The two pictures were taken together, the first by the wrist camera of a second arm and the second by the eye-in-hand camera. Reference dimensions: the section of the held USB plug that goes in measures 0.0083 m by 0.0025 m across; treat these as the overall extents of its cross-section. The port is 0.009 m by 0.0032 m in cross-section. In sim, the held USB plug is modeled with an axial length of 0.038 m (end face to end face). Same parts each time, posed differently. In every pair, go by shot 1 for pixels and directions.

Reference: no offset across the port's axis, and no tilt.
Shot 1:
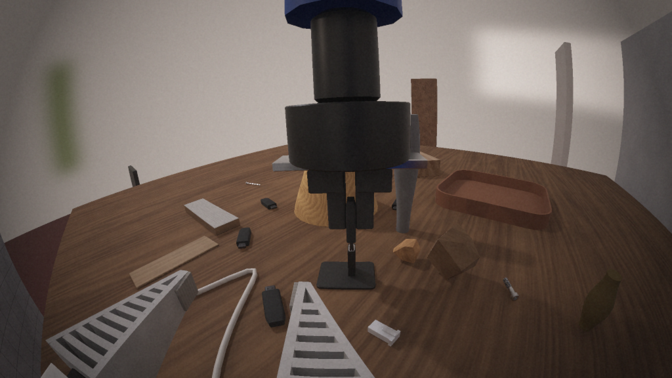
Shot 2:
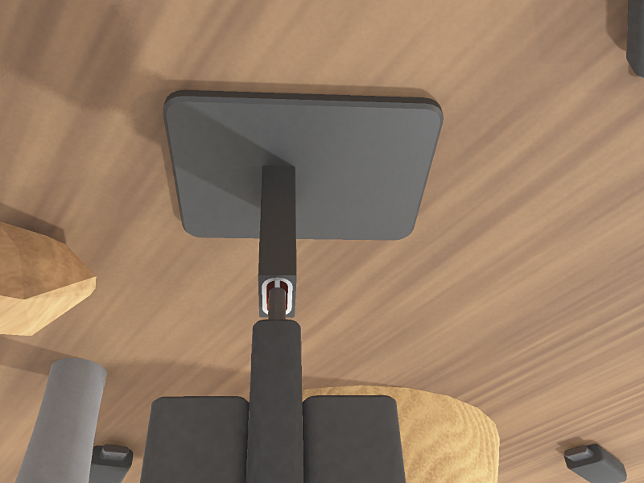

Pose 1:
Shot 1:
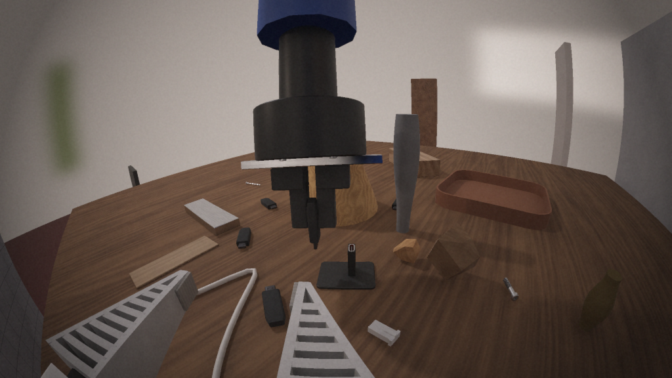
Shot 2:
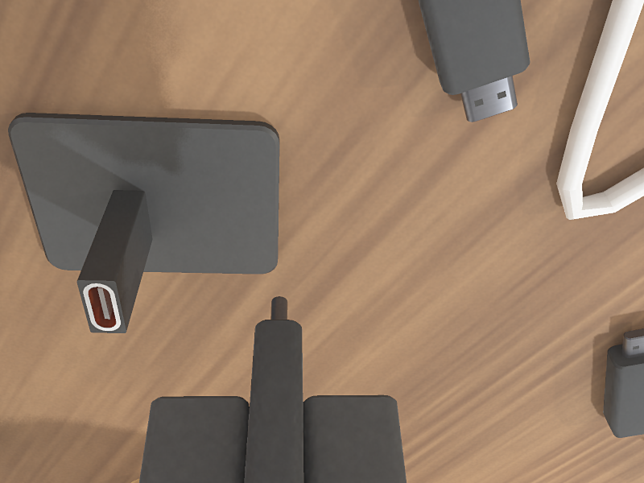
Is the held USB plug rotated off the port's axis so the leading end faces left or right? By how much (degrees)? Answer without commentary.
0 degrees
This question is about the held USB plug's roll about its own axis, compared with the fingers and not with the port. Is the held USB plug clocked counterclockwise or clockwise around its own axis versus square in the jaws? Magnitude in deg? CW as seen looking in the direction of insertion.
0 degrees
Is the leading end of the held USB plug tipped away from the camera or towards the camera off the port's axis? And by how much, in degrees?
0 degrees
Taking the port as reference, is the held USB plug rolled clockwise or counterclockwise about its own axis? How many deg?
0 degrees

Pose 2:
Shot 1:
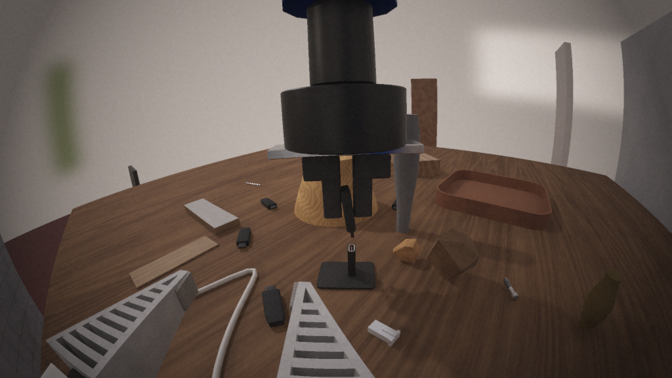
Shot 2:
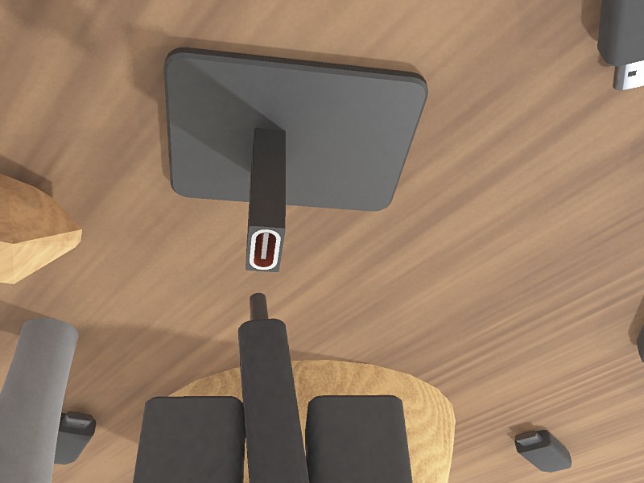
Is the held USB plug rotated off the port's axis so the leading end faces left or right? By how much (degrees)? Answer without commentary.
6 degrees right
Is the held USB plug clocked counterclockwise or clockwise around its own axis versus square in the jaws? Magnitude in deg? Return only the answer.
0 degrees
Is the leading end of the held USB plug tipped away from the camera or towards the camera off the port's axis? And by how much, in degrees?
7 degrees away
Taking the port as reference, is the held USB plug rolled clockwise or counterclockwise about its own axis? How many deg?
4 degrees counterclockwise

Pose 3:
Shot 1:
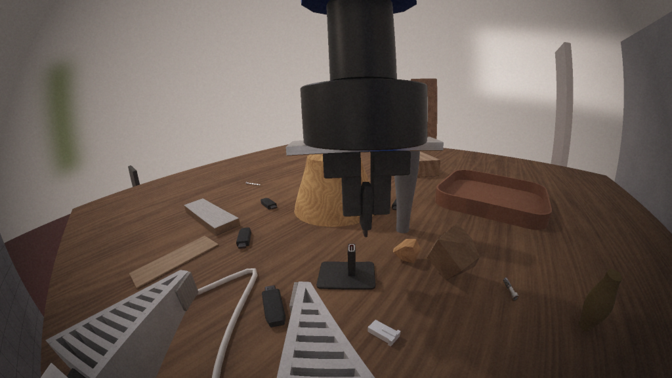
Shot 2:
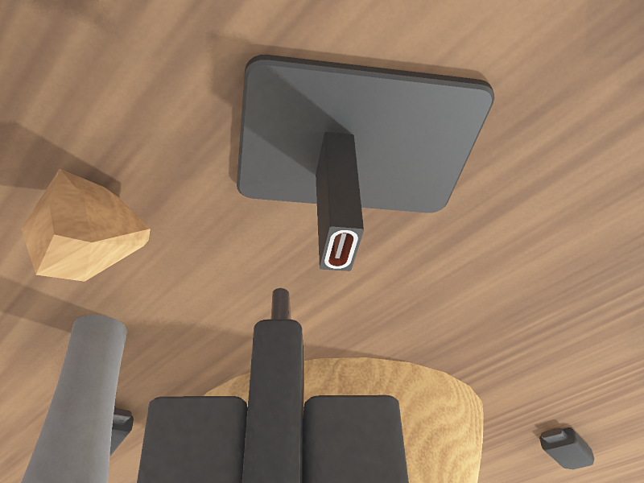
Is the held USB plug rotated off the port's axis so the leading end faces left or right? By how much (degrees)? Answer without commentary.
2 degrees left
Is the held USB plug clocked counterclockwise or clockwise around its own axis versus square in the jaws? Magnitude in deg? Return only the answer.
4 degrees counterclockwise
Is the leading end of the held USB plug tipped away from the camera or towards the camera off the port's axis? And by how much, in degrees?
0 degrees
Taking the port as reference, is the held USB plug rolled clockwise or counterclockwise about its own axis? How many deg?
10 degrees counterclockwise
